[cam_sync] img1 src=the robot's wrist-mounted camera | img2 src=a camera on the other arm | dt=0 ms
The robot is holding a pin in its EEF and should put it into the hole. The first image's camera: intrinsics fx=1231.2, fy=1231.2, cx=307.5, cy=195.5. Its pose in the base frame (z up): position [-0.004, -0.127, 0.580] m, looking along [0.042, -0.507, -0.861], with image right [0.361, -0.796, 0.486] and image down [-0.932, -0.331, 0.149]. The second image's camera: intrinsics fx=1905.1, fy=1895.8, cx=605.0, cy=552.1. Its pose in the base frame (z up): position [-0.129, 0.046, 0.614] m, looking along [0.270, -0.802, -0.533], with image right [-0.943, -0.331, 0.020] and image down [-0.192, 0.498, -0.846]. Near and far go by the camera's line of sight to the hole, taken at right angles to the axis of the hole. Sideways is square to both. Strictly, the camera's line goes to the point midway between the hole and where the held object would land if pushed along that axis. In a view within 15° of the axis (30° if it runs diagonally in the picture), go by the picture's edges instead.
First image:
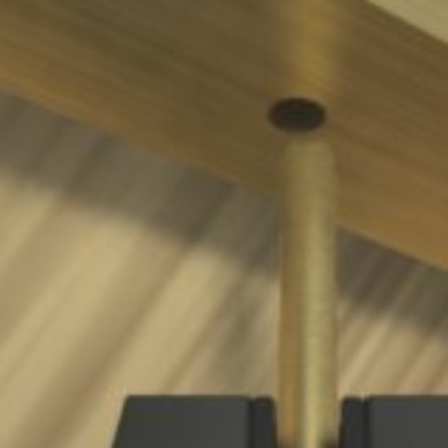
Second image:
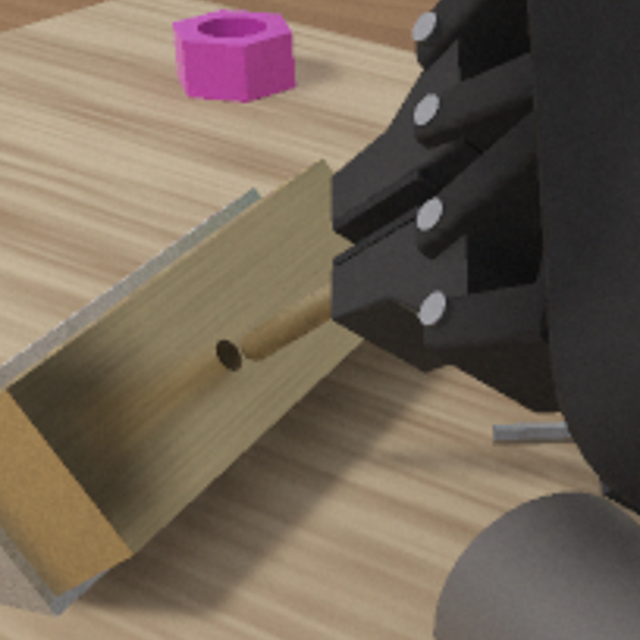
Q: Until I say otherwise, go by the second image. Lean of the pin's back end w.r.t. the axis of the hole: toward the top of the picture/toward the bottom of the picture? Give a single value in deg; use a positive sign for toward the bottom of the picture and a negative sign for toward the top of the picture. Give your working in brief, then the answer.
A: Tip at [245, 352]
10 mm back along its center line: [291, 324]
If it were straight, that would be at [291, 324]
The difference has a component of 0.0 px toward the bottom of the picture
At about 6.89 px/mm, that's 0.0 / 6.89 = 0.0 mm
Its back end leans asin(0.0 / 10) = 0° that way
So: 0
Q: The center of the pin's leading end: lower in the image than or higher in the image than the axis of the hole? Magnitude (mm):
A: 0.9 mm lower
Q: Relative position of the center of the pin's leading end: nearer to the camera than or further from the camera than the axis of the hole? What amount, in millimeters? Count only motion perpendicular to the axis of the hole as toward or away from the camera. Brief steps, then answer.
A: The second image: tip at [245, 352], hole at [229, 355]
The first image: tip at [308, 142], hole at [296, 116]
Let g be the gap along the axis, d the offset away from the second image's camera, and s the offset downward in the second image
s ≈ 0.9 mm
In the second image it looks 2.3 mm out along the axis: 0.77 g + 0.63 d = 2.3
In the first image it looks 1.0 mm across the axis (right is positive): 0.74 d - 0.67 s = 1.0
Solving: g = 1.2 mm, d = 2.2 mm
So: 2.2 mm further
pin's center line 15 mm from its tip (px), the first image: [308, 292]
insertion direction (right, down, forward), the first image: [0.00, -0.84, 0.55]
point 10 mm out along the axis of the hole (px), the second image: [274, 327]
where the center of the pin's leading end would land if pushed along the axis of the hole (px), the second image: [240, 355]
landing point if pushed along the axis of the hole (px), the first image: [308, 130]
